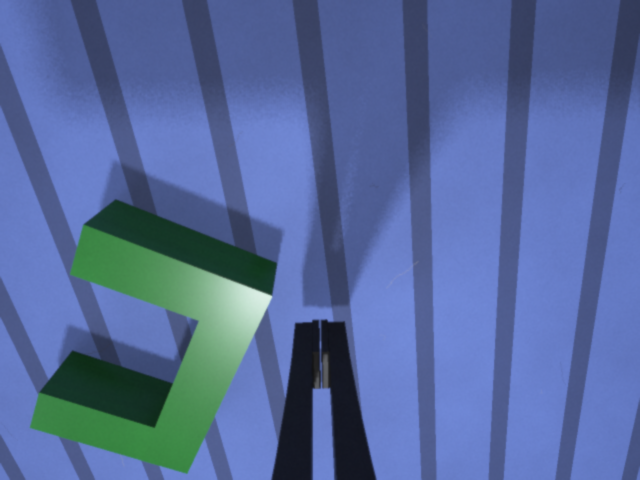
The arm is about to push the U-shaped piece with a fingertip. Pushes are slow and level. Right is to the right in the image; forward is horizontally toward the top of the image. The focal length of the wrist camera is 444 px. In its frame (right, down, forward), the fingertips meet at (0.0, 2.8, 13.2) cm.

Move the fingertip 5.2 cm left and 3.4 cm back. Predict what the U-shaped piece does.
It slides, and turns clockwise by about 15° (seen from above).

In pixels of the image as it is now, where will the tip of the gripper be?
(160, 422)

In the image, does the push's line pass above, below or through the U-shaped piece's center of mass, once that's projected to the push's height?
Below it

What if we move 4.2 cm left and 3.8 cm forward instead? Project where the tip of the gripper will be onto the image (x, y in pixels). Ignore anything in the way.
(159, 217)

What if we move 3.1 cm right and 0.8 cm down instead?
(418, 319)

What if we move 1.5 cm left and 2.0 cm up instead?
(263, 383)
